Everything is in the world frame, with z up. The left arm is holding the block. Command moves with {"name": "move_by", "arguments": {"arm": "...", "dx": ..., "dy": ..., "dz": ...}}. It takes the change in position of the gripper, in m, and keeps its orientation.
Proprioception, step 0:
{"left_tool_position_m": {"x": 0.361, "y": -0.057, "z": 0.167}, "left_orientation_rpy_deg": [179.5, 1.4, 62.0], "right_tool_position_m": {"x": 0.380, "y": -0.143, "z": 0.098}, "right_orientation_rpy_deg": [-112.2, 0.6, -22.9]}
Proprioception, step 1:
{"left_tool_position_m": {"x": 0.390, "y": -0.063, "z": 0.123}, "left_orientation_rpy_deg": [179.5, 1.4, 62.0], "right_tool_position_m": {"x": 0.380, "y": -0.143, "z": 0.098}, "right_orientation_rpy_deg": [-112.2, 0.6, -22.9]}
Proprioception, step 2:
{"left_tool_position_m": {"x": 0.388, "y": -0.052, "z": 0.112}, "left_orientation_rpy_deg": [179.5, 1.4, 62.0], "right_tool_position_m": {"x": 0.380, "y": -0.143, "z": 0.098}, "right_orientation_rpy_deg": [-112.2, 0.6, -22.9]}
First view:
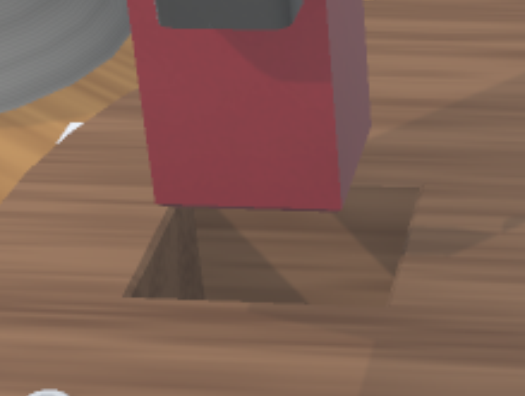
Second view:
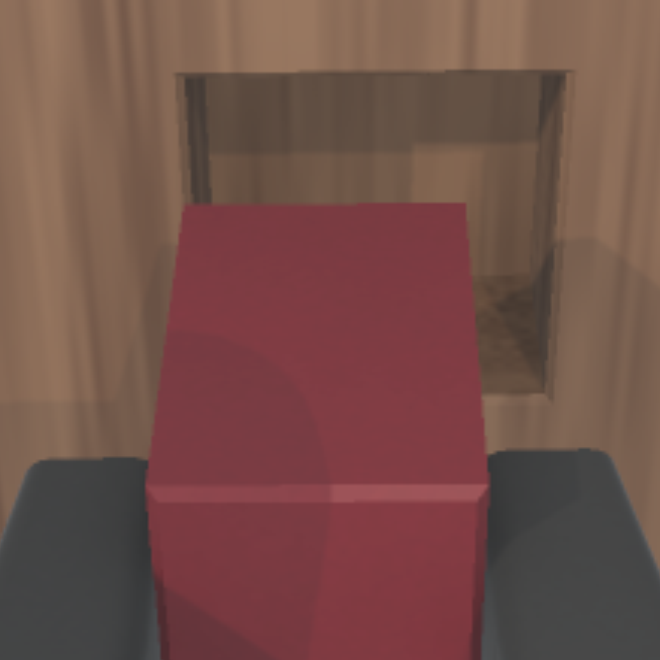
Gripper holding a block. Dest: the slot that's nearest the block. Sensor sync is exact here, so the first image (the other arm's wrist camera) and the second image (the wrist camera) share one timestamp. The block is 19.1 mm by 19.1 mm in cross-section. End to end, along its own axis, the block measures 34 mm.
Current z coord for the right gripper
0.098

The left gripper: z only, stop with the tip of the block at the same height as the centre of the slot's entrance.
{"name": "move_by", "arguments": {"arm": "left", "dx": 0.000, "dy": 0.000, "dz": -0.010}}
